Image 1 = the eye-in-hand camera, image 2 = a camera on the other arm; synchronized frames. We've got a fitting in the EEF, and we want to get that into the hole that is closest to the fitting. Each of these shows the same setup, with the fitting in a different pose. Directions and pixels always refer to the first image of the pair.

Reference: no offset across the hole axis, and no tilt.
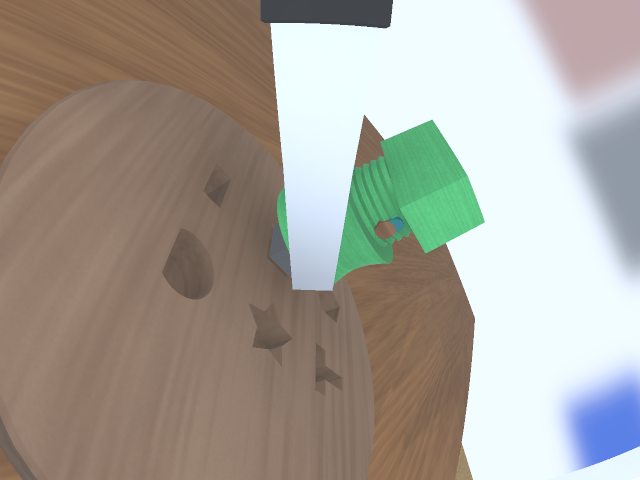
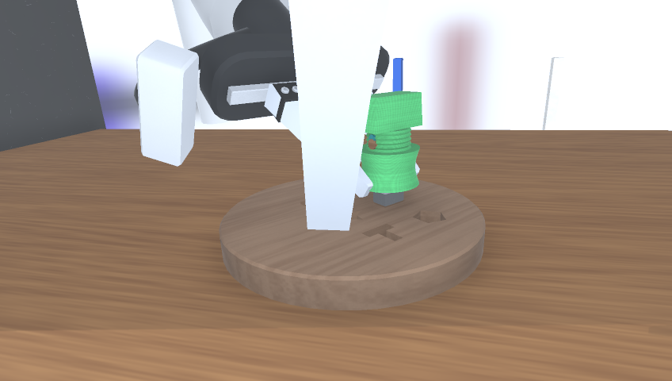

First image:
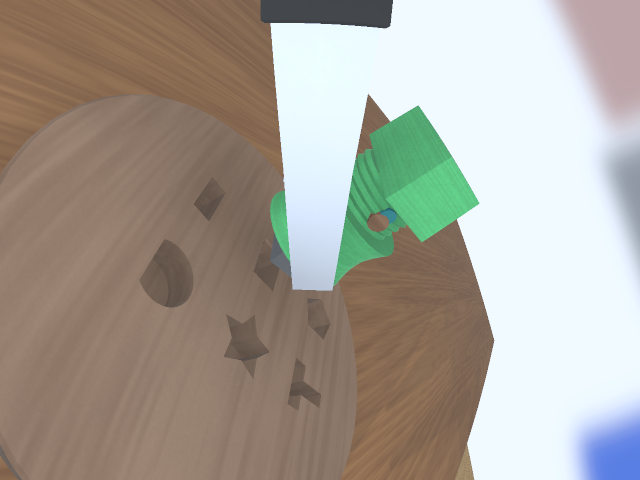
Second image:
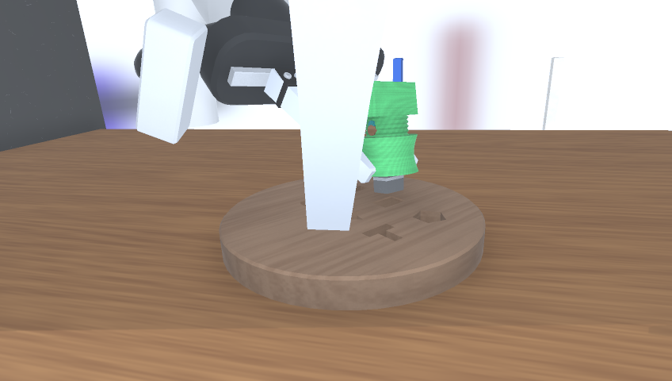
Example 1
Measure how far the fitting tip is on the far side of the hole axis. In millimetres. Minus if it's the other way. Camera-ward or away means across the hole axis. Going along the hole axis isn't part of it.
0.7
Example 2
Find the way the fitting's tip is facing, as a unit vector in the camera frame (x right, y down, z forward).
[-0.77, 0.48, 0.43]
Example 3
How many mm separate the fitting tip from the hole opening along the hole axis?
6.0 mm

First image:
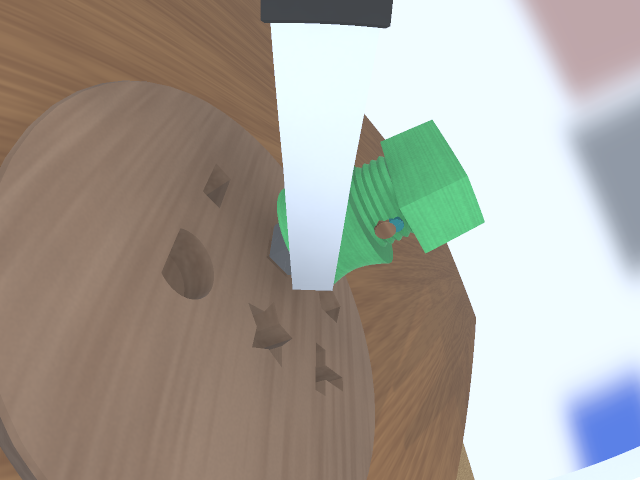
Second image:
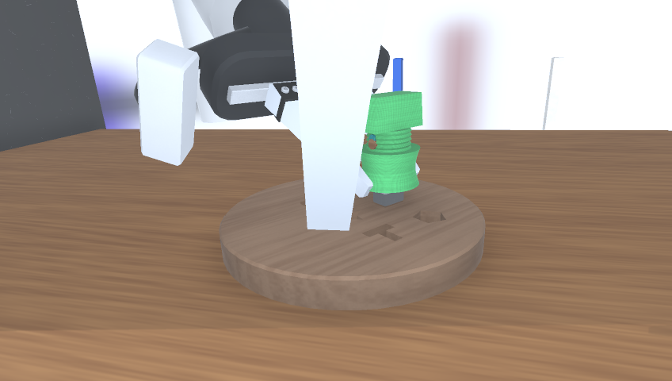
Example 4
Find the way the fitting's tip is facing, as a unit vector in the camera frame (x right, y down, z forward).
[-0.84, 0.40, 0.36]
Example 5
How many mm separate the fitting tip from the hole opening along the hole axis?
0.2 mm

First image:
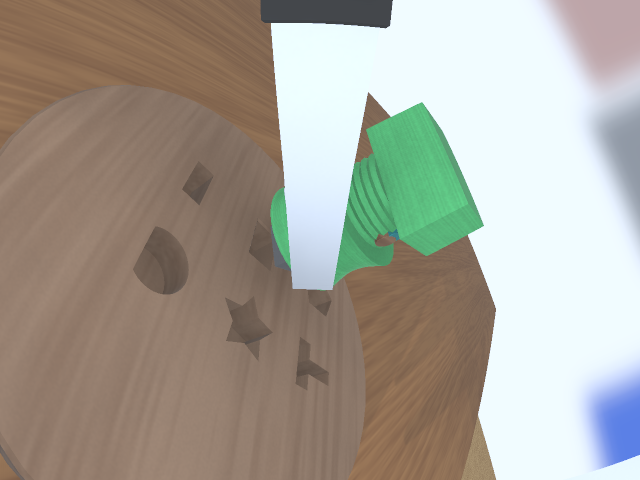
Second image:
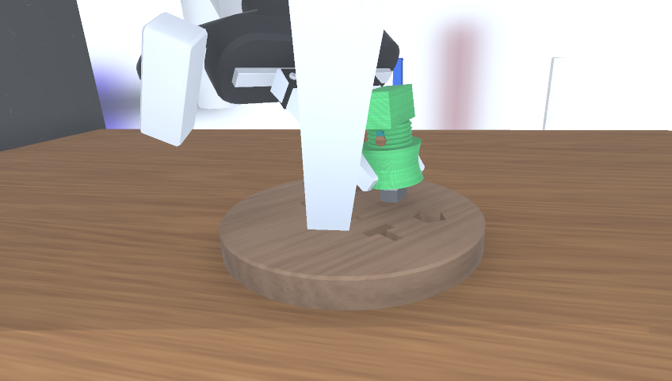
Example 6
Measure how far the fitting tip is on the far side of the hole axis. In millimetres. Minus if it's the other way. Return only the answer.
2.7
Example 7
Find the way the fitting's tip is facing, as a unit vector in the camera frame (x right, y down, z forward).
[-0.78, 0.39, 0.49]
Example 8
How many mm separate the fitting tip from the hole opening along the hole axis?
3.7 mm

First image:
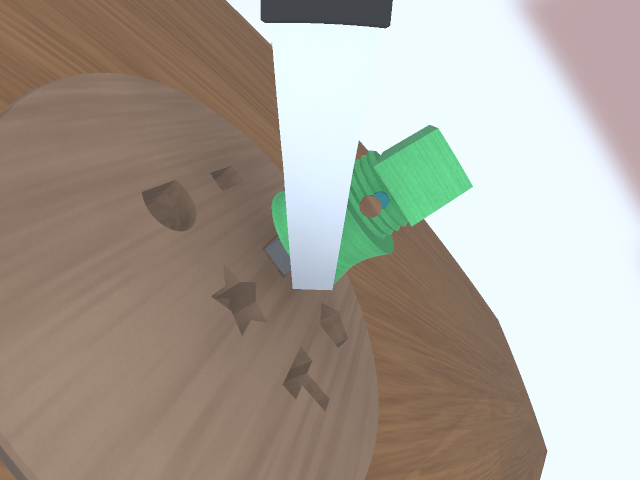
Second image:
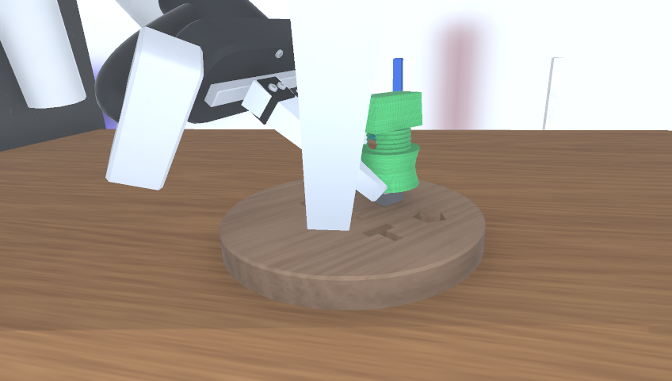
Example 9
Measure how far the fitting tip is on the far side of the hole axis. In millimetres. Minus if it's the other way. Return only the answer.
0.0
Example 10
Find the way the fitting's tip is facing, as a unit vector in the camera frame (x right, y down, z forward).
[-0.79, 0.48, 0.38]
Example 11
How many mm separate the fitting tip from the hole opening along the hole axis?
0.2 mm

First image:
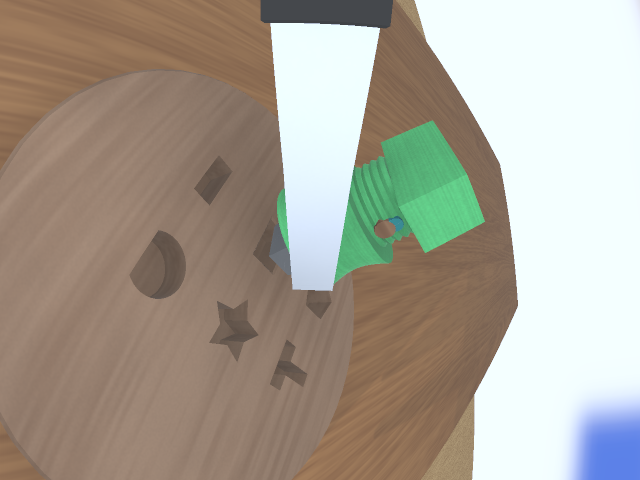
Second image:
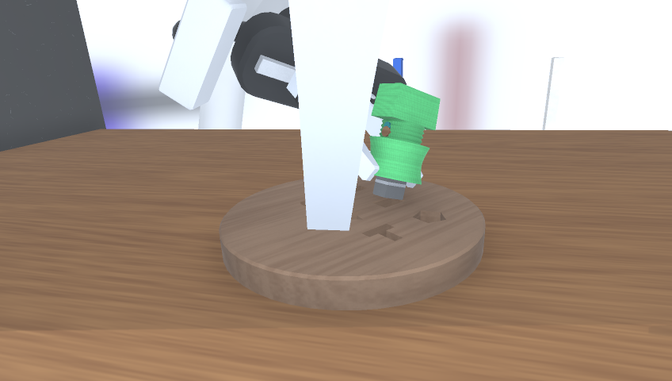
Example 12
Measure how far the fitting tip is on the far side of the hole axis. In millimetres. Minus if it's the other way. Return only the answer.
-0.5
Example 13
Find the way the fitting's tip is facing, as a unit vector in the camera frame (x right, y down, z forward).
[-0.84, 0.40, 0.36]
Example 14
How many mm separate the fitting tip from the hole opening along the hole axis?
3.6 mm
